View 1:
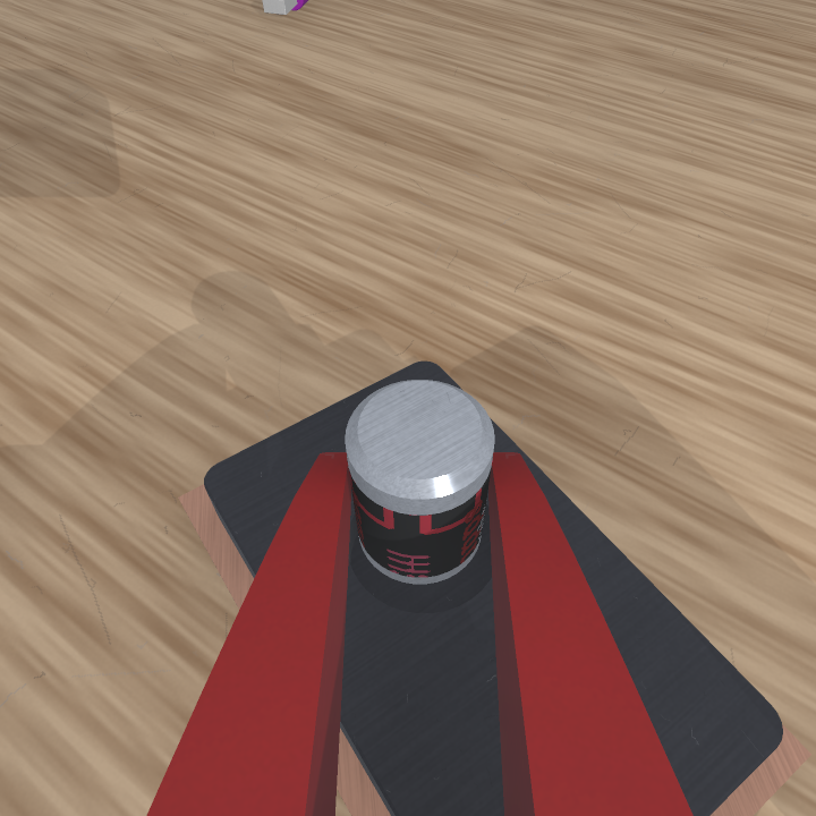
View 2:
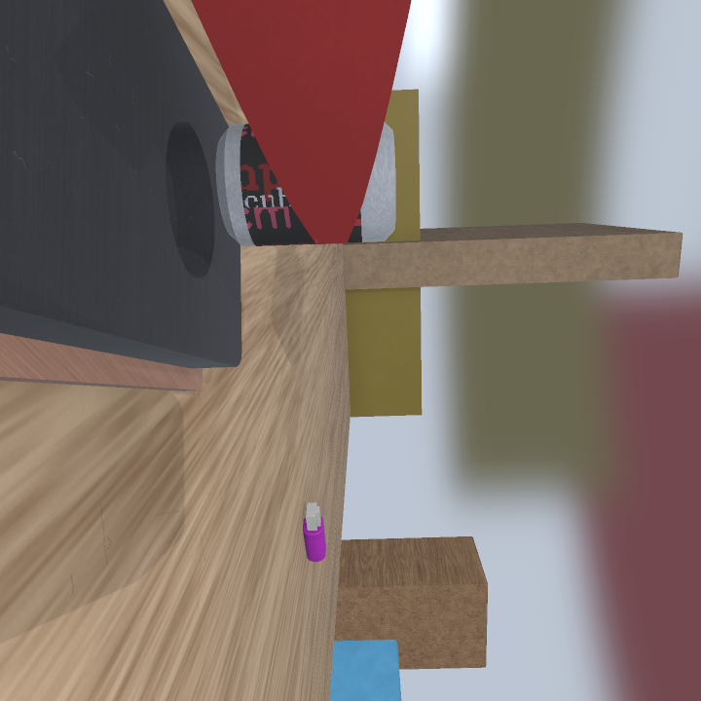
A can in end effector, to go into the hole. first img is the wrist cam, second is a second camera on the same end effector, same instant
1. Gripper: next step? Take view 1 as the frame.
It's lined up and straight, so guide it straight in.

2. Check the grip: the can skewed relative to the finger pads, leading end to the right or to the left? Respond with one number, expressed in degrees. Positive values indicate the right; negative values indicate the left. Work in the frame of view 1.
0.0
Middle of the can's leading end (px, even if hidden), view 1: (419, 531)
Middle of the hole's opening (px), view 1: (424, 538)
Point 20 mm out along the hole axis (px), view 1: (424, 482)
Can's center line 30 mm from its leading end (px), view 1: (419, 432)
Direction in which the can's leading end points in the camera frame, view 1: [0.00, 0.63, 0.77]
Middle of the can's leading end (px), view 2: (228, 187)
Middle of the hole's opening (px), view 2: (193, 202)
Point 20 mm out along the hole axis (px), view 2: (296, 198)
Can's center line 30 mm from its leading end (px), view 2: (386, 181)
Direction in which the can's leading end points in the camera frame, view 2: [-1.00, 0.03, 0.02]
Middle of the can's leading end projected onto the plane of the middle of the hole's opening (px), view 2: (190, 189)
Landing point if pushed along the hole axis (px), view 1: (419, 550)
